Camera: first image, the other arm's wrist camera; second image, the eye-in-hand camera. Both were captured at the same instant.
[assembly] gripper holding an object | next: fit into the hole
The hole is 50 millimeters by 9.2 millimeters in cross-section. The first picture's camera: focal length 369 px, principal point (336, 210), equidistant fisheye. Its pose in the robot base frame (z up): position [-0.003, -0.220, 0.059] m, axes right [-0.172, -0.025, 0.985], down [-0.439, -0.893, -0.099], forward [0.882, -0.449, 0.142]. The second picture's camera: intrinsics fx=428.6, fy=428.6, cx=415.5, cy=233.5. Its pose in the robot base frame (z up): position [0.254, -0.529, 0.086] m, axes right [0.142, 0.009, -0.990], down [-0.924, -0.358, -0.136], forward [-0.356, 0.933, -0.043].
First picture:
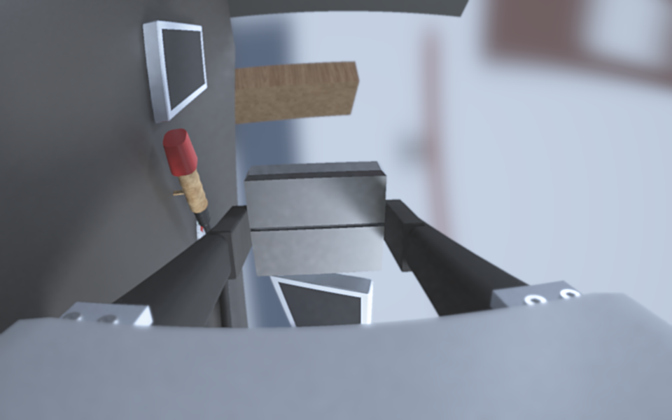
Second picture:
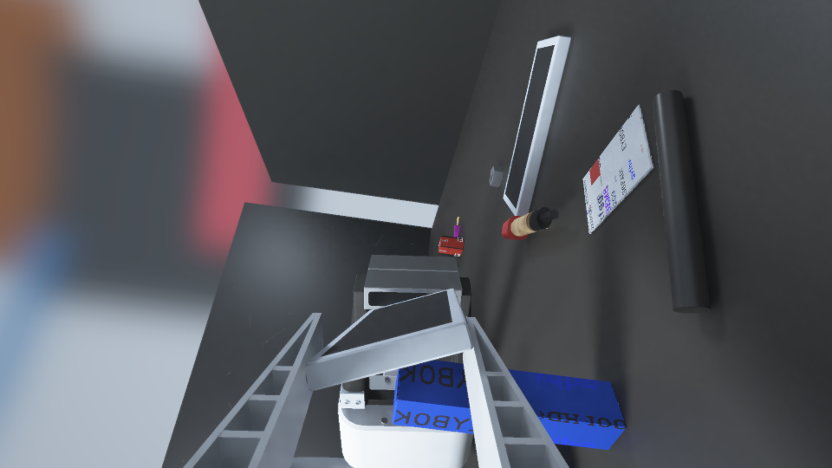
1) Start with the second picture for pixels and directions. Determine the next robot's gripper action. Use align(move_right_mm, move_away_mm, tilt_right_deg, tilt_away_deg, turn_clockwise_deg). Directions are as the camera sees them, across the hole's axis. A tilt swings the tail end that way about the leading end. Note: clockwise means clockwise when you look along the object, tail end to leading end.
align(0.0, -0.1, 4, 24, 18)

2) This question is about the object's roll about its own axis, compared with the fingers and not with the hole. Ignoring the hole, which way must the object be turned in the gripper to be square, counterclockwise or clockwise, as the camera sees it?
It must be turned clockwise in the gripper.

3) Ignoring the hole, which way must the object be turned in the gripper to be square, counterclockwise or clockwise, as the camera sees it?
It must be turned clockwise in the gripper.
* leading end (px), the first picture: (319, 277)
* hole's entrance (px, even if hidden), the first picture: (318, 265)
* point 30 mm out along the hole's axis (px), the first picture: (321, 313)
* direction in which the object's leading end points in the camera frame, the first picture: [-0.06, -0.64, -0.77]
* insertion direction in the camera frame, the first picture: [-0.01, -0.89, -0.45]
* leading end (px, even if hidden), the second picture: (412, 306)
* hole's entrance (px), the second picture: (412, 299)
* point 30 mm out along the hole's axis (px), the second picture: (412, 330)
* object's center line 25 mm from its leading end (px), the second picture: (409, 312)
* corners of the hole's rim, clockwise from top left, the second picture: (368, 291), (457, 294), (456, 308), (368, 305)
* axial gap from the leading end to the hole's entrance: 6.7 mm
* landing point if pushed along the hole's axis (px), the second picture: (412, 300)
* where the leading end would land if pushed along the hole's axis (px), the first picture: (318, 265)

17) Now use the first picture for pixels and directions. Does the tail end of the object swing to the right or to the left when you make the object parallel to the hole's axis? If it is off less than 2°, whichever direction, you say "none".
left

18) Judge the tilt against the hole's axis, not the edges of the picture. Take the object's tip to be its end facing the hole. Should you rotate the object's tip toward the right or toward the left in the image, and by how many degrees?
Toward the right, 4°
